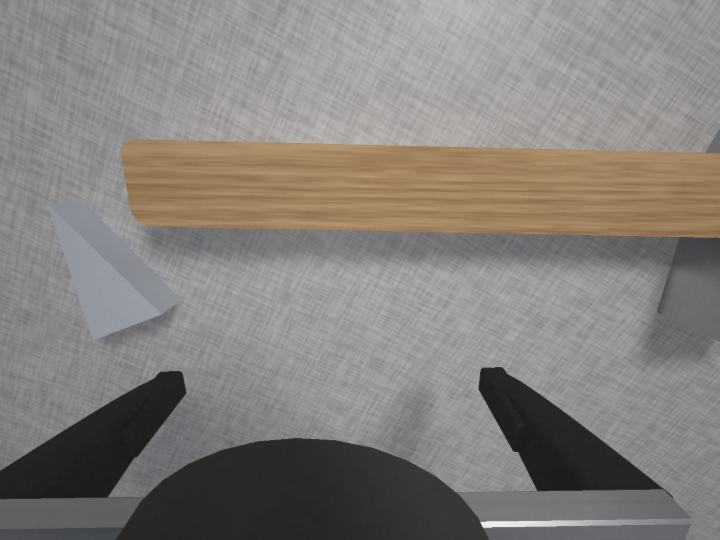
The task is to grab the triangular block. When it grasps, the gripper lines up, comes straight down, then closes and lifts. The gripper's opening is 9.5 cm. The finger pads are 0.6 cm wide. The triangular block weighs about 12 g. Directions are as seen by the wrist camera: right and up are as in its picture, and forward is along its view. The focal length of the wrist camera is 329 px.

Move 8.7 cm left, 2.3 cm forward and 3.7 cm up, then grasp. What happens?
It's held firmly, and lifts cleanly.
